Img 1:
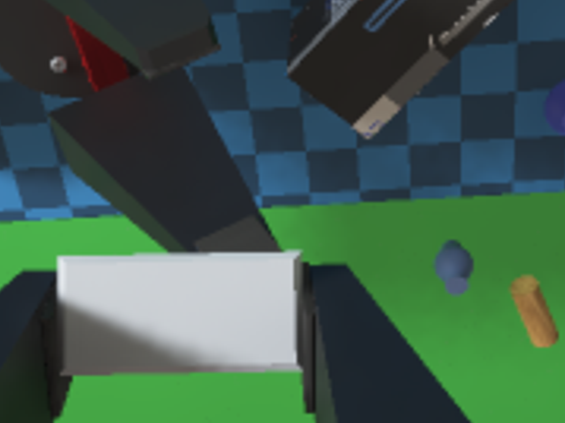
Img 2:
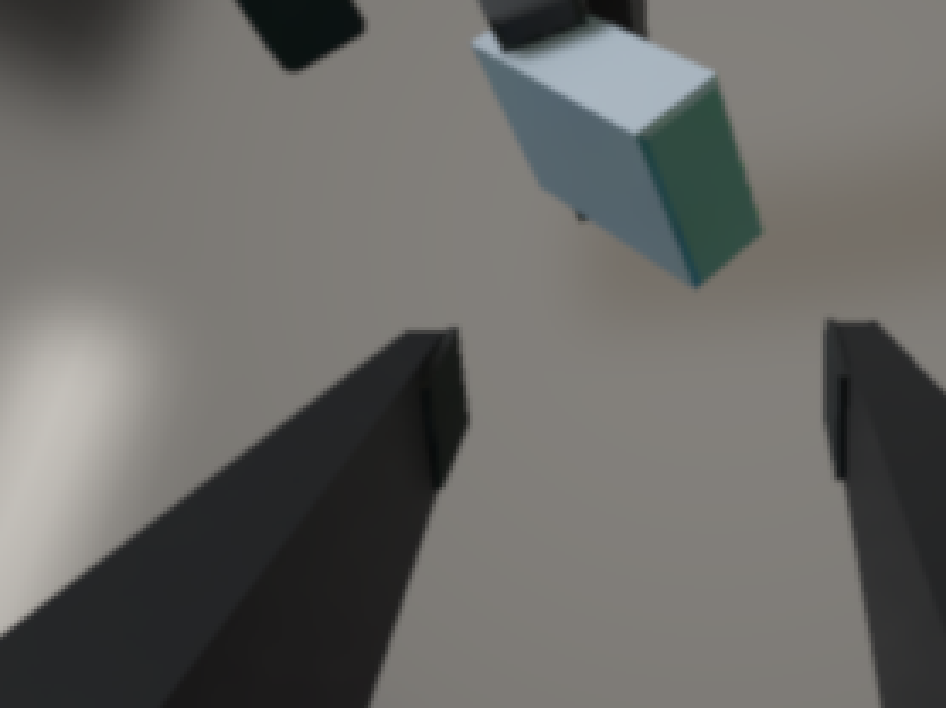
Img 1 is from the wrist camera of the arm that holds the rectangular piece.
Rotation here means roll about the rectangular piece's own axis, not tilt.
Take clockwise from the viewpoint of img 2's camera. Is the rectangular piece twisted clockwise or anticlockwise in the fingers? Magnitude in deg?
0 degrees
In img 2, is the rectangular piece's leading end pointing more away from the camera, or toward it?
Toward
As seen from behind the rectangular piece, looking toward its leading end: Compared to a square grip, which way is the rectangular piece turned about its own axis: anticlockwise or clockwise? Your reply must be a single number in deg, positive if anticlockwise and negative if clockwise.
0
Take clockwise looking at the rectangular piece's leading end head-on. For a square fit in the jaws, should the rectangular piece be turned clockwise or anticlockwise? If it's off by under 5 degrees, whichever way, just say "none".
none
